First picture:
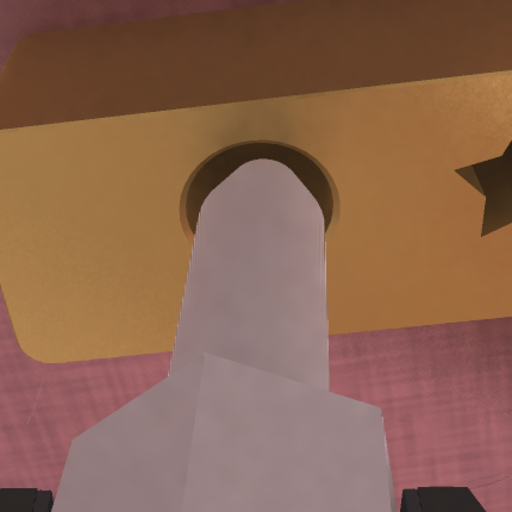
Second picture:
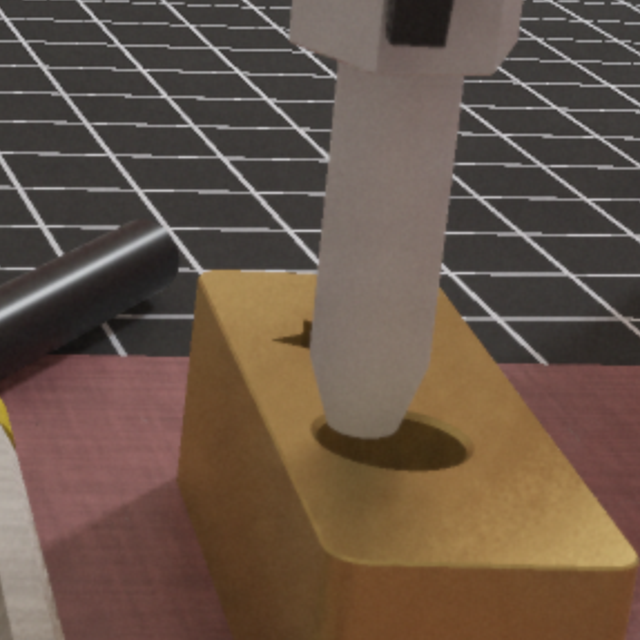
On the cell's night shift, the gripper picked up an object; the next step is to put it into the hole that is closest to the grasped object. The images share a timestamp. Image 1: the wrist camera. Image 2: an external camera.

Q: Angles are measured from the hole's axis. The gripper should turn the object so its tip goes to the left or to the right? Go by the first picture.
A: So the tip goes to the left.
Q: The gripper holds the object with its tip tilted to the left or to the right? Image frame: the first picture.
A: The tip is tilted to the right.
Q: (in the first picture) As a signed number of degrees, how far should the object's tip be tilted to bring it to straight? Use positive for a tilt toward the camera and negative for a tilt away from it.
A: +2°
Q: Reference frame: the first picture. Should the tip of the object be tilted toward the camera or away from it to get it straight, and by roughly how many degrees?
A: Toward the camera, 2°
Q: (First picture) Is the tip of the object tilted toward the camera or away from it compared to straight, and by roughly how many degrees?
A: Away from the camera, 2°
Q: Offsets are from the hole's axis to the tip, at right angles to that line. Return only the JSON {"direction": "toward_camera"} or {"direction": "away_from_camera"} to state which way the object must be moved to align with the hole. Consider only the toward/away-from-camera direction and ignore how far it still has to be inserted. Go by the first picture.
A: {"direction": "away_from_camera"}
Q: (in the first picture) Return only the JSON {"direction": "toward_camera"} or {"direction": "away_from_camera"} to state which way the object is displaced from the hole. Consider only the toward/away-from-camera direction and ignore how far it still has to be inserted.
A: {"direction": "toward_camera"}
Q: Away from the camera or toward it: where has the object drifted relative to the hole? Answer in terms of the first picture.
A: Toward it
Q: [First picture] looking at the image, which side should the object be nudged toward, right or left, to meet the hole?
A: left
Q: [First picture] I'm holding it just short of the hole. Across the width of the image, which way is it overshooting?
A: To the right.
